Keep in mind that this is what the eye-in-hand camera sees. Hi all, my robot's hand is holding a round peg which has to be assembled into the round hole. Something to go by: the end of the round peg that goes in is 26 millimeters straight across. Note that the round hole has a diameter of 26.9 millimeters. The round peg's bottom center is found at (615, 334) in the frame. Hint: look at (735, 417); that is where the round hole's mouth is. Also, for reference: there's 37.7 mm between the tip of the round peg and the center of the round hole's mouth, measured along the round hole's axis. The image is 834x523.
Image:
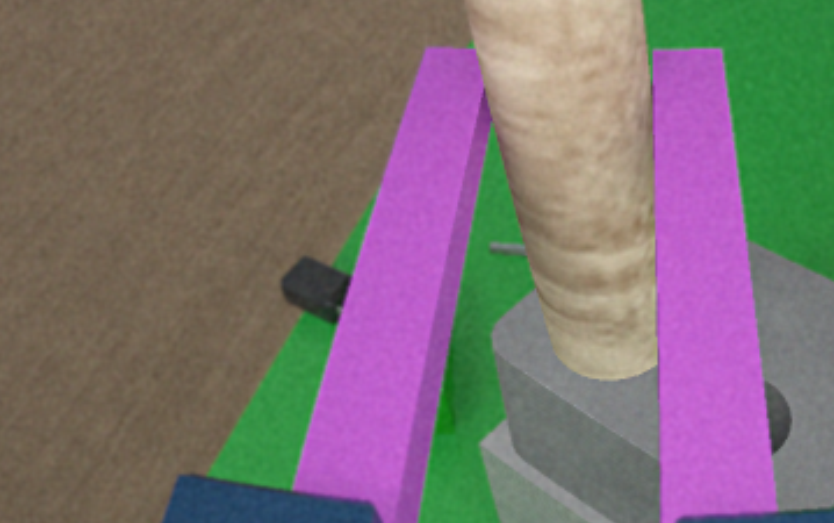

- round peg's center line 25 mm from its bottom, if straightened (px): (612, 252)
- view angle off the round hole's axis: 33 degrees
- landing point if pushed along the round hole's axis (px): (617, 429)
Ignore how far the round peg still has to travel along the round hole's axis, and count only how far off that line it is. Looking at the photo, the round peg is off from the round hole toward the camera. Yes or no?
Yes
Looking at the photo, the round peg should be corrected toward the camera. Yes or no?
No
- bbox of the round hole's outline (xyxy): [677, 372, 791, 465]
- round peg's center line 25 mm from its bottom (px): (599, 252)
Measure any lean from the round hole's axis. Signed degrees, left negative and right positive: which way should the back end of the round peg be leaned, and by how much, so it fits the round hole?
+6°
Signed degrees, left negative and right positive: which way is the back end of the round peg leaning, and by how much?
-6°
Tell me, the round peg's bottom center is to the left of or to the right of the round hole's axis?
left
